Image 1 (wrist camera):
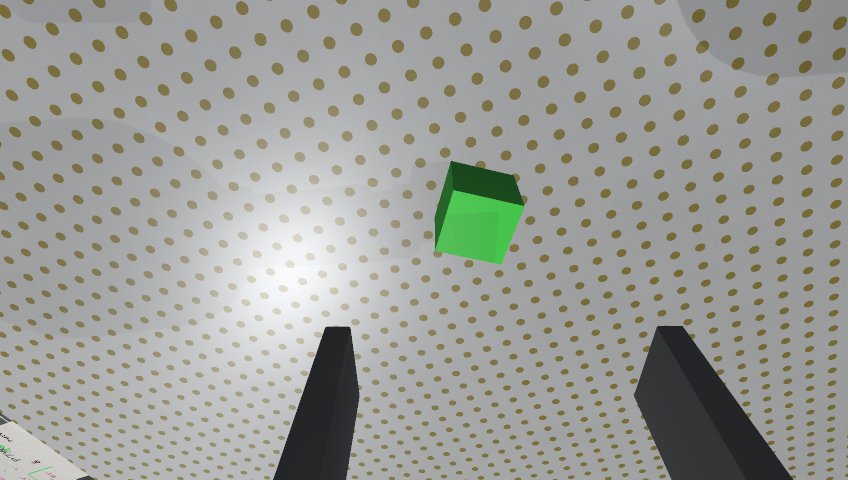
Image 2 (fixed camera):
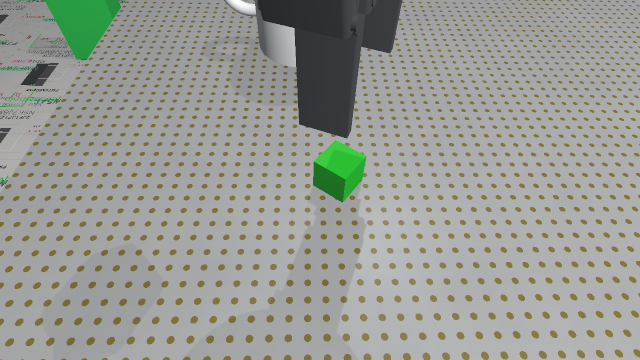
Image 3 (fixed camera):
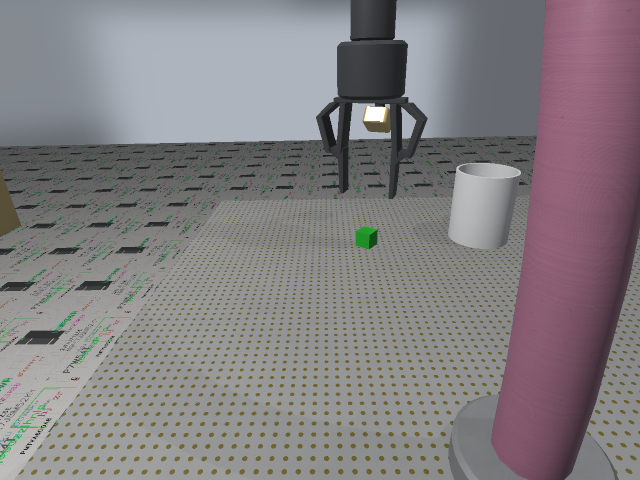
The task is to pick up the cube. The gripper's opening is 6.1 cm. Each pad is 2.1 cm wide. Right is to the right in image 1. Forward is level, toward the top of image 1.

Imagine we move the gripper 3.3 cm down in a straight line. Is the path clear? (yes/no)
yes
